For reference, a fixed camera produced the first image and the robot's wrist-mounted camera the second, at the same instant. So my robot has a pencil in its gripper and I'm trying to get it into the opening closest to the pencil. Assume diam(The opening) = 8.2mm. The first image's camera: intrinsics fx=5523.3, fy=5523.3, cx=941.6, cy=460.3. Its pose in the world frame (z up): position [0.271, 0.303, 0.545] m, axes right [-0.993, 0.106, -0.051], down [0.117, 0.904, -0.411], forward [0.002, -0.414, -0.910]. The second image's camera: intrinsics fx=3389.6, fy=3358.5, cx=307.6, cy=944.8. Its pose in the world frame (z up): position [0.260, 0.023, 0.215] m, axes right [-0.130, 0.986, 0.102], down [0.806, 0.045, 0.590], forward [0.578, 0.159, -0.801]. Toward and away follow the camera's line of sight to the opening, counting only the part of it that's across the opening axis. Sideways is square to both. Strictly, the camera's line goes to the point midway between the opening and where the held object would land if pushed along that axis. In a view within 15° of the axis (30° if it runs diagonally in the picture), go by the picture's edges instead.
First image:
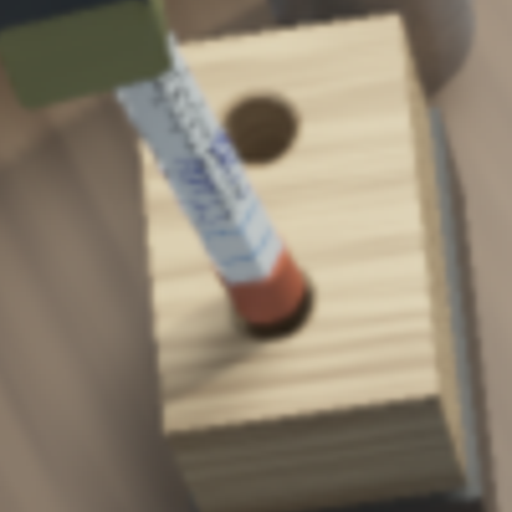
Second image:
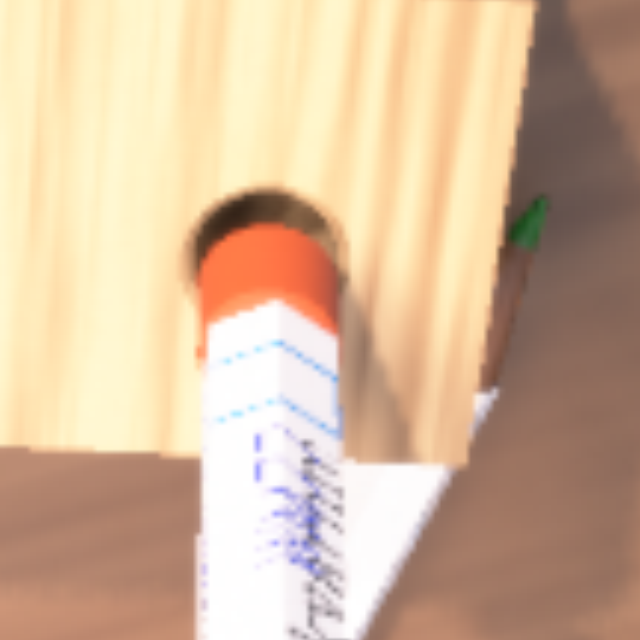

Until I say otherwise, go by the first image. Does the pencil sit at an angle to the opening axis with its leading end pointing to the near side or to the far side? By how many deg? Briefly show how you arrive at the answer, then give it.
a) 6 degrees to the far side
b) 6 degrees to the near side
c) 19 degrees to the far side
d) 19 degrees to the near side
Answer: If it were straight, the pencil would be seen about 28° from end-on
It's seen about 34° from end-on
Its back end leans 34 - 28 = 6° to the far side, so its leading end points to the near side
So: b
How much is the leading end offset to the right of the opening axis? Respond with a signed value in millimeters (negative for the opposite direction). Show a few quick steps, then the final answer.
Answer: Leading end at (269, 294), opening at (272, 302)
Gap along the axis ≈ 1.8 mm
Pushed straight in, it lands at (272, 302)
Its miss has a component of 0.3 px right
Scale that way ≈ 9.89 px/mm
Offset = 0.3 / 9.89 = 0.0 mm
So: 0.0
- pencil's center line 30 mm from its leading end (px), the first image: (186, 142)
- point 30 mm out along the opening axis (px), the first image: (222, 166)
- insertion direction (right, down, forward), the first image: [0.05, 0.41, 0.91]
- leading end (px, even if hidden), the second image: (268, 278)
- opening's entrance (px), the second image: (265, 264)
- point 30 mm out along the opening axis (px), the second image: (323, 530)
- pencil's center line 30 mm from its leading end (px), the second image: (271, 599)
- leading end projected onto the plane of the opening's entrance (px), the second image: (265, 264)
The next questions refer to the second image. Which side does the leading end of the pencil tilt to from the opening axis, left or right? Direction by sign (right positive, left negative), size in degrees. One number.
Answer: 6
